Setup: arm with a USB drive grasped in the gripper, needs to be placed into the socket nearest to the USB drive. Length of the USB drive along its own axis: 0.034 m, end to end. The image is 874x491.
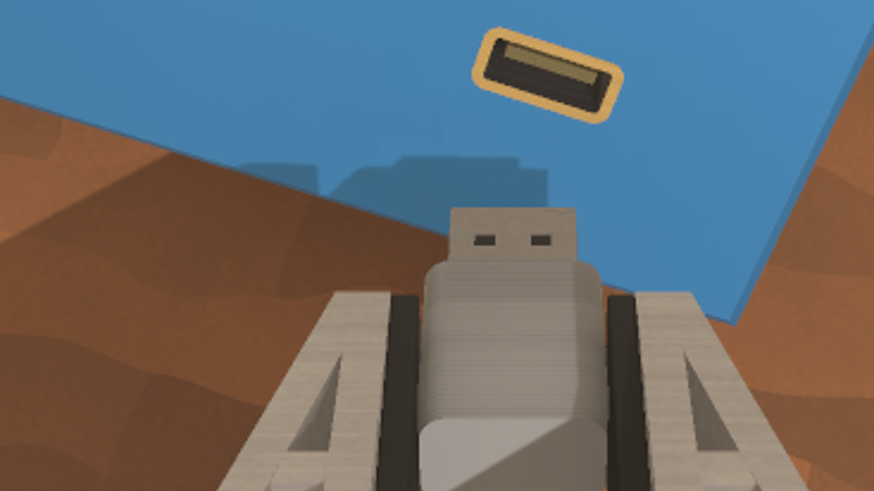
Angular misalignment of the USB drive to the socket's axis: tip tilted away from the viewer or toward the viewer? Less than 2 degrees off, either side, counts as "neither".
neither
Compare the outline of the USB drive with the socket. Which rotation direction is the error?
Counterclockwise
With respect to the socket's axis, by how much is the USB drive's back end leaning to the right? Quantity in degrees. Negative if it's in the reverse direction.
4
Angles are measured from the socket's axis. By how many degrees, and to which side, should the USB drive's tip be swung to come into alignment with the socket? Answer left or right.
4 degrees, right
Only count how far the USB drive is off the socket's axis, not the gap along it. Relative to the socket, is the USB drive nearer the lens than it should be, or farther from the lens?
Farther
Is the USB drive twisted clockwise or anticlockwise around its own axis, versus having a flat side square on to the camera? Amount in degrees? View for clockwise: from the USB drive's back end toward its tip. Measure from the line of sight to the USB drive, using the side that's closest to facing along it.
0 degrees
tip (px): (513, 225)
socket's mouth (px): (547, 76)
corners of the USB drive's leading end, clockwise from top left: (450, 206), (575, 206), (575, 244), (451, 244)
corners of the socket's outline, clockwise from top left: (496, 36), (613, 74), (597, 114), (481, 77)
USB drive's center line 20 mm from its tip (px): (513, 353)
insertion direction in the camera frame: [0.07, -0.58, 0.81]
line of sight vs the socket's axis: 29 degrees
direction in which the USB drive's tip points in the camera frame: [0.00, -0.60, 0.80]
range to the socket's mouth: 20.3 cm
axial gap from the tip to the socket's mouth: 1.79 cm
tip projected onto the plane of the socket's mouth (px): (525, 131)
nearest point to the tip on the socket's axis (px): (536, 167)
